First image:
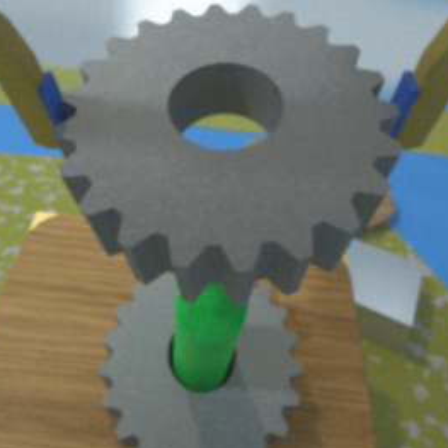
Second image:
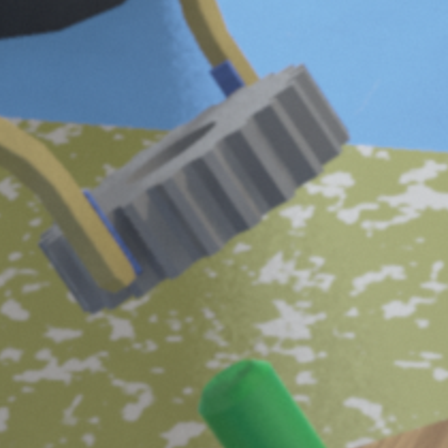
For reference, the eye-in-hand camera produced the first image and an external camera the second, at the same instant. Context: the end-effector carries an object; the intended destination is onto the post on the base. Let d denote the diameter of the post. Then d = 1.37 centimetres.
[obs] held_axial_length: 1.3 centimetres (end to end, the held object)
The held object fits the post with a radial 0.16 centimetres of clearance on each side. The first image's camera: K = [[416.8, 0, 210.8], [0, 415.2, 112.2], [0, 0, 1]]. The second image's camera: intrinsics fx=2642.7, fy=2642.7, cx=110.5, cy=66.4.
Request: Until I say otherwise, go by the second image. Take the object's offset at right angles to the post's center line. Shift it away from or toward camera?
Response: Away
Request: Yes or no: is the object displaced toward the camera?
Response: Yes
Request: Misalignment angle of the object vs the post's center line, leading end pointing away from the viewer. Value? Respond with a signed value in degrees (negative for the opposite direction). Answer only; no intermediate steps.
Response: -6.7
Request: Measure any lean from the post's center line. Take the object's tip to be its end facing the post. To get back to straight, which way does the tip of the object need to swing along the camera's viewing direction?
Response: Away from the camera
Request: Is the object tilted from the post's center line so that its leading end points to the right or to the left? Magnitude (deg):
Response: Right, 0.1°
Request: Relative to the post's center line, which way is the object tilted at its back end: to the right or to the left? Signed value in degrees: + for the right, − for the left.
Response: -0.1
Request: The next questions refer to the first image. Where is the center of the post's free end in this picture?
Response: (212, 299)
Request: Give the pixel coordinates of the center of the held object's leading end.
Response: (225, 152)
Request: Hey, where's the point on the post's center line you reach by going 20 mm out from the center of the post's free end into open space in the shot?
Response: (221, 250)
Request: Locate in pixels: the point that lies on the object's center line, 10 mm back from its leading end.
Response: (225, 114)
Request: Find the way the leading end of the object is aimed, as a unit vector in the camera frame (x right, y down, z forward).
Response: [0.03, 0.65, 0.76]
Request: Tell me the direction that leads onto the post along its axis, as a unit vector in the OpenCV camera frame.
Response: [-0.07, 0.70, 0.71]
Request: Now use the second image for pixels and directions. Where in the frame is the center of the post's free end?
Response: (227, 378)
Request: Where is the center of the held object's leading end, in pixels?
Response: (216, 221)
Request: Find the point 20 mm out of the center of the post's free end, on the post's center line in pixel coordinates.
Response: (158, 277)
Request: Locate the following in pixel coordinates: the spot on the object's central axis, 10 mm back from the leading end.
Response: (180, 168)
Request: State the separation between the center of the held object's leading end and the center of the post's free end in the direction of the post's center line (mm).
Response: 24.7 mm
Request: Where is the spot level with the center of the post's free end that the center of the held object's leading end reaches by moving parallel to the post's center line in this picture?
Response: (302, 349)
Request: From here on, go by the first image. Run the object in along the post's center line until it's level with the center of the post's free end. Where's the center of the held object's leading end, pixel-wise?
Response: (214, 225)
